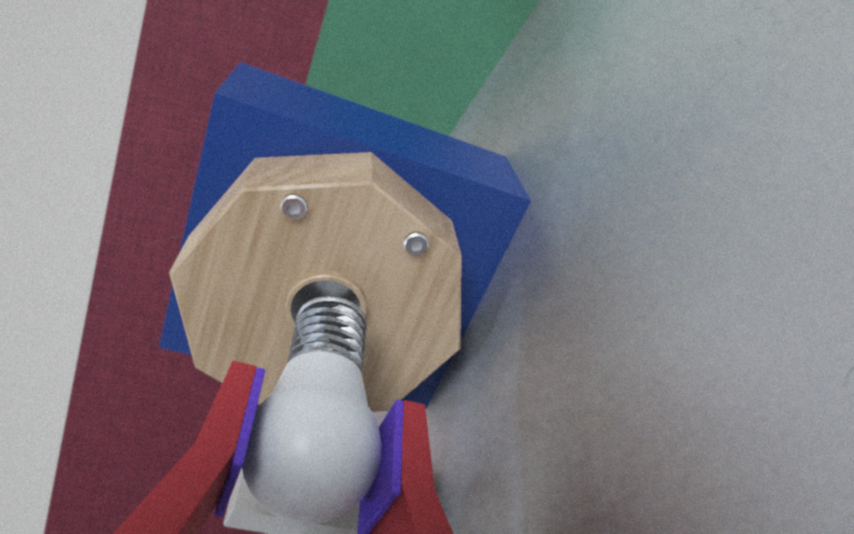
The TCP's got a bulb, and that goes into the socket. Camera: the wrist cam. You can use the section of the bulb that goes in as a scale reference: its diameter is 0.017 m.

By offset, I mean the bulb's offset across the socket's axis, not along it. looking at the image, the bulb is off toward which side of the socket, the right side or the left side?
the right side

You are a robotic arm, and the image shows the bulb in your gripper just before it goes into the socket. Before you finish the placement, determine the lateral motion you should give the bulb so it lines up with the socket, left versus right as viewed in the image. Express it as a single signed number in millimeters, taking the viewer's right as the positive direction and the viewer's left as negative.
-2 mm

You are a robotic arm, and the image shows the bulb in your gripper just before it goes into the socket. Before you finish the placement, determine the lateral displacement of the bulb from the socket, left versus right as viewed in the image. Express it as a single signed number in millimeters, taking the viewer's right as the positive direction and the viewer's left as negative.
+2 mm

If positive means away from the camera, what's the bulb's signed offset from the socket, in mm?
-4 mm

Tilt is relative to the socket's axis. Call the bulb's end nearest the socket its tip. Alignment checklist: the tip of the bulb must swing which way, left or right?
left

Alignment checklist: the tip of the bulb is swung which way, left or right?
right

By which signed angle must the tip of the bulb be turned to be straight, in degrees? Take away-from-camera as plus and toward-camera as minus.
+13°

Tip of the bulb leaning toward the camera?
Yes

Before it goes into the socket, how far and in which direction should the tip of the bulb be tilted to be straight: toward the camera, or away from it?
13° away from the camera
